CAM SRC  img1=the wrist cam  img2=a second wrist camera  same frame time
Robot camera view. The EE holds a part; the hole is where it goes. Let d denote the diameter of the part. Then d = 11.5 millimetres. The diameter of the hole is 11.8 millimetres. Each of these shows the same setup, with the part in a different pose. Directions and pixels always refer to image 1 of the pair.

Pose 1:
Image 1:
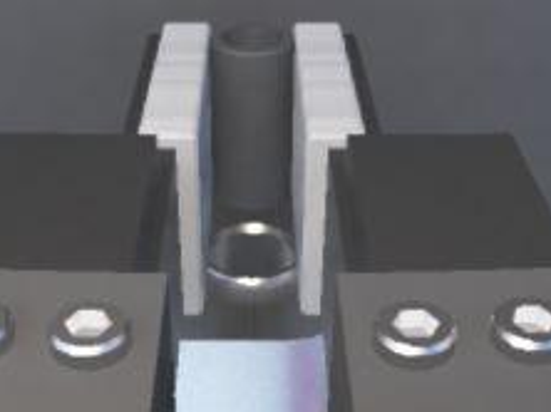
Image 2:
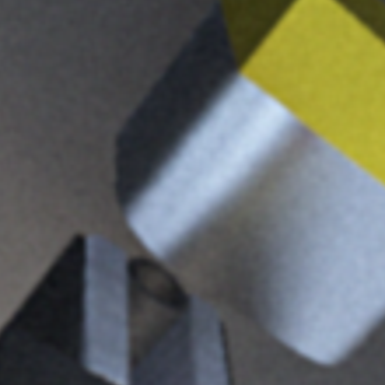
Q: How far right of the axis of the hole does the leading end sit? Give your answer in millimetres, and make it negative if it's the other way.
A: 0
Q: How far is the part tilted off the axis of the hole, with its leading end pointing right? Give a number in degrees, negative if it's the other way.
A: 0
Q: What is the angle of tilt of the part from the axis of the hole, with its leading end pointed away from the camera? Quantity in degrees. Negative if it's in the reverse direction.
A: 0
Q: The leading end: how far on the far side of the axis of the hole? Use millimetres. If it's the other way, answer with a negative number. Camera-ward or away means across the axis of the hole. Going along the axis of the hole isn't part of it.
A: 0
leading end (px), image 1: x=251, y=188
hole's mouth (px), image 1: x=251, y=249
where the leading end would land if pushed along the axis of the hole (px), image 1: x=251, y=249
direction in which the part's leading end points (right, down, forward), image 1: [0.00, 0.90, 0.44]

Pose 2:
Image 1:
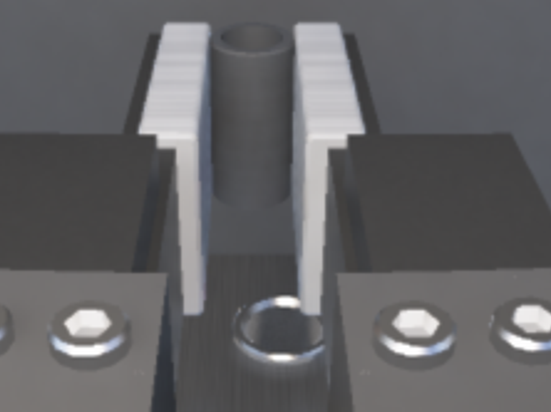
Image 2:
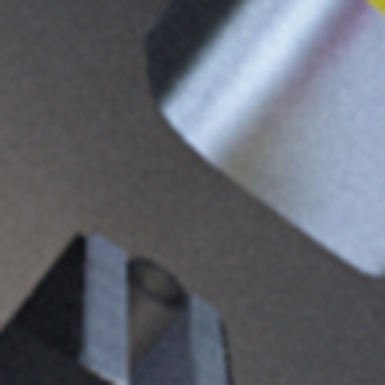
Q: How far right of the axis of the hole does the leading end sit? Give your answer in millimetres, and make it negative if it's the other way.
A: -5
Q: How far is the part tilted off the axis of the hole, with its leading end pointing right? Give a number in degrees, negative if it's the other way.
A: 0
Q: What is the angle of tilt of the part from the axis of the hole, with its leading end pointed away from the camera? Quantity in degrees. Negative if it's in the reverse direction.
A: 0
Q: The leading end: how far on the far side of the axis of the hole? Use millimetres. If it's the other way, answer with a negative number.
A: 0
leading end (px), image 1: x=251, y=188
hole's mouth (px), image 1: x=284, y=324
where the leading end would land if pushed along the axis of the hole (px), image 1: x=251, y=323
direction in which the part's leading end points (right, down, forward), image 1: [-0.01, 0.90, 0.44]

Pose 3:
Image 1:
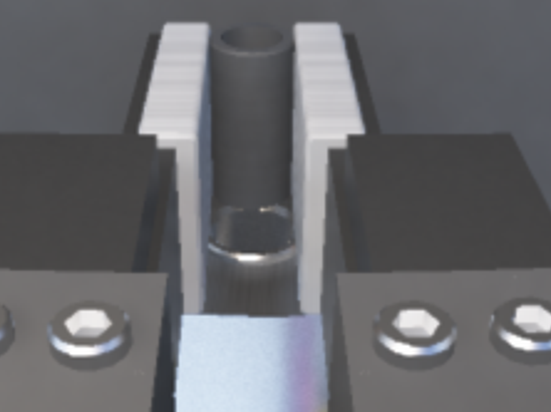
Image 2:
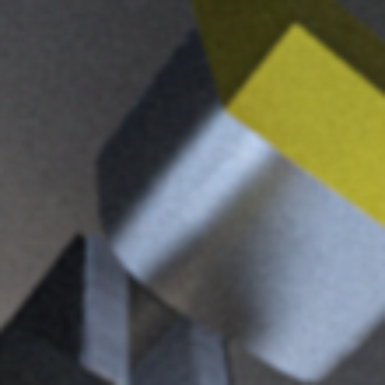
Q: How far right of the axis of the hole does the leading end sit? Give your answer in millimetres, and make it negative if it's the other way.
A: 0
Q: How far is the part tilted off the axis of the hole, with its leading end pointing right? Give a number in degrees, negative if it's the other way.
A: 0
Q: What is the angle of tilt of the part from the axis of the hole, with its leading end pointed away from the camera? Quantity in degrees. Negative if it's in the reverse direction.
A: 0
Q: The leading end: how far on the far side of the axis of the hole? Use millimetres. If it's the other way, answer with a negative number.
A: 0
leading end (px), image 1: x=251, y=188
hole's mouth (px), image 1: x=252, y=225
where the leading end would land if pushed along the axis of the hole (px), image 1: x=251, y=225
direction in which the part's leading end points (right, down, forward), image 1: [0.00, 0.90, 0.44]

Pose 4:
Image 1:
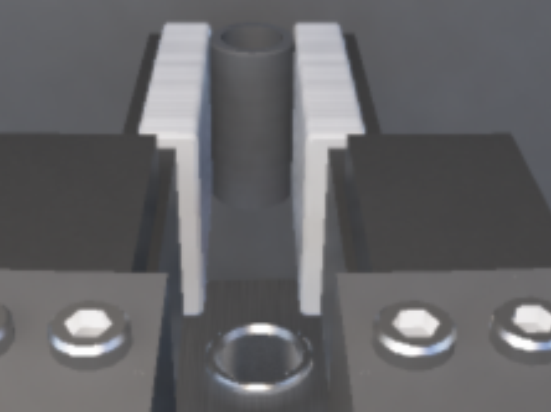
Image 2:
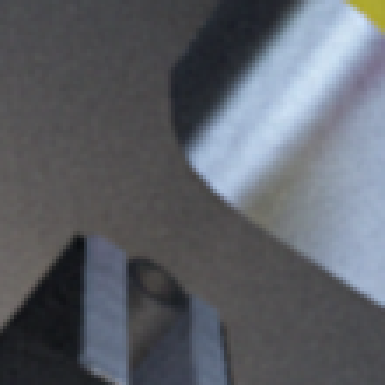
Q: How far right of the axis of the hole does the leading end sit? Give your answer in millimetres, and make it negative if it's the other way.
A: 0
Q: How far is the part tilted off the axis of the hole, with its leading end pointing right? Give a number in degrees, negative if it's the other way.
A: -2
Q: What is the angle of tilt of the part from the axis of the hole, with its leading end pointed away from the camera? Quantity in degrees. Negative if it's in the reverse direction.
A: 1
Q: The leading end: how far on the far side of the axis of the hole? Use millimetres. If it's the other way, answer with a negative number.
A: 6
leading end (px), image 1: x=251, y=188
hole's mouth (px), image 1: x=258, y=352
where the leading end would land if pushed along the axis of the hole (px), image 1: x=257, y=326
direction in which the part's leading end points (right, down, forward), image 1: [0.00, 0.90, 0.44]
